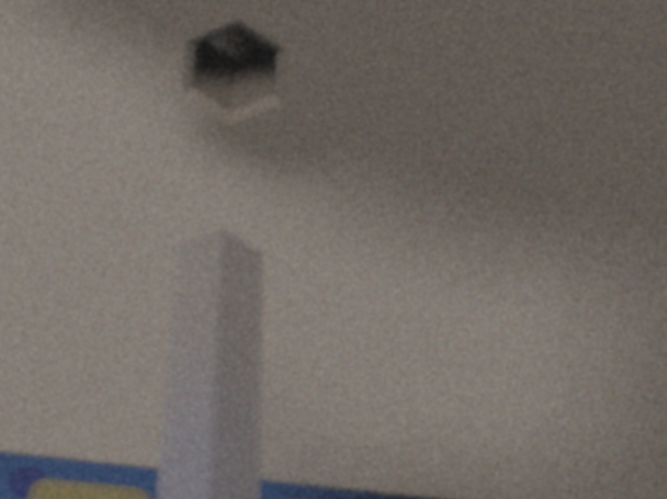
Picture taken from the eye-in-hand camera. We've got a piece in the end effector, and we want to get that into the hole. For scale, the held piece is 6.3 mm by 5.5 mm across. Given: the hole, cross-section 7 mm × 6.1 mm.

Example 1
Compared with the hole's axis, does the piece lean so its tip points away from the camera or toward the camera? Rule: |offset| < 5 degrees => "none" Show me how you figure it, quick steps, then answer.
If it were straight, the piece would be seen about 29° from end-on
It's seen about 29° from end-on
Its tail end leans 29 - 29 = 0°
Final answer: none
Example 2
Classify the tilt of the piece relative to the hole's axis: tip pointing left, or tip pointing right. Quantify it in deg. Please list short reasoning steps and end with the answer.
Tip at (219, 268)
20 mm back along its center line: (210, 442)
If it were straight, that would be at (204, 442)
The difference has a component of 5.6 px right
At about 17.74 px/mm, that's 5.6 / 17.74 = 0.3 mm
Its tail end leans asin(0.3 / 20) = 1° that way, so its tip points left
Final answer: Left, 1 degree
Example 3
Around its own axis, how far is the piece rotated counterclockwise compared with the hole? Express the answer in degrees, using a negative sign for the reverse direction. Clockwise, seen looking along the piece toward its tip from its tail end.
1
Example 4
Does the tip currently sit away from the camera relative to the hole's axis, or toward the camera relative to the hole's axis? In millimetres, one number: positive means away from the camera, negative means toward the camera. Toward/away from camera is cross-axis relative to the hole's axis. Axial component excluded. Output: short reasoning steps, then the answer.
Tip at (219, 268), hole at (234, 73)
Gap along the axis ≈ 22.6 mm
Pushed straight in, it lands at (231, 119)
Its miss has a component of 46.8 px away from the camera
Scale that way ≈ 12.18 px/mm
Offset = 46.8 / 12.18 = 3.8 mm
Final answer: 3.8
